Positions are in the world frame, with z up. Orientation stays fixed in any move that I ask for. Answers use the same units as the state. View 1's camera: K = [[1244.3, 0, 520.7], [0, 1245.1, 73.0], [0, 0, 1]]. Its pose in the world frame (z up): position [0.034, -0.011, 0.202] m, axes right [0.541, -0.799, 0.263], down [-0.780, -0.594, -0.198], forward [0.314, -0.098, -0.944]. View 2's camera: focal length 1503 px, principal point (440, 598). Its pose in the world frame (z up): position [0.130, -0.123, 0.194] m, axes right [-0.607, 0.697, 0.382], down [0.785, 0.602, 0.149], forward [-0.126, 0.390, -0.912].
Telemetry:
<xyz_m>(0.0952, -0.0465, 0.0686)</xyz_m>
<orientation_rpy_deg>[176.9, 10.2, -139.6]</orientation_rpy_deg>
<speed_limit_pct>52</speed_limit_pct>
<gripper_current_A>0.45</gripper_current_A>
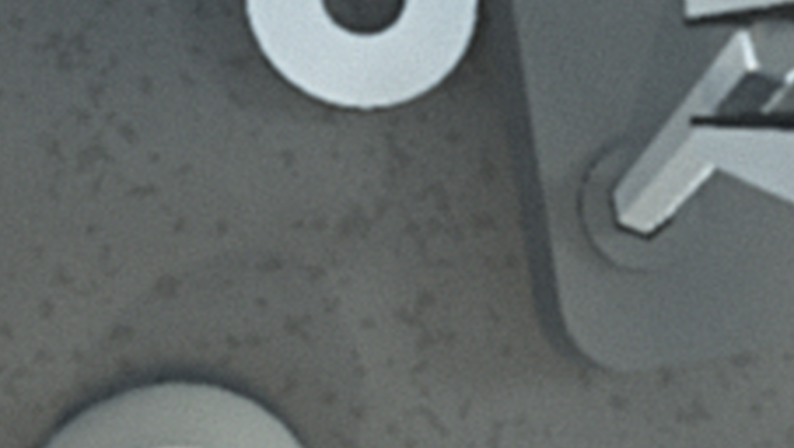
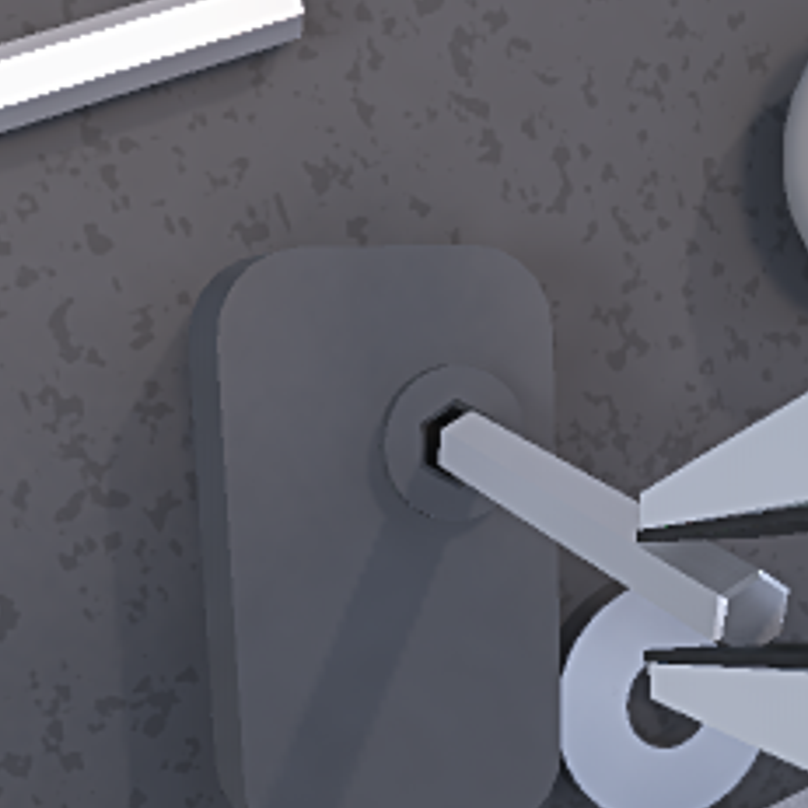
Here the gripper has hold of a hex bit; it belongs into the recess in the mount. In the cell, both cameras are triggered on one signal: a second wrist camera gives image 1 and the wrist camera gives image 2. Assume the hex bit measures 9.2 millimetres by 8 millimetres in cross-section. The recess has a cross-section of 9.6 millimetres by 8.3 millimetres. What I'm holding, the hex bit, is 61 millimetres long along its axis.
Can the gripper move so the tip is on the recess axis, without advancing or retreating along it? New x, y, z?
(0.0956, -0.0471, 0.0686)
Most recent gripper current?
0.45 A
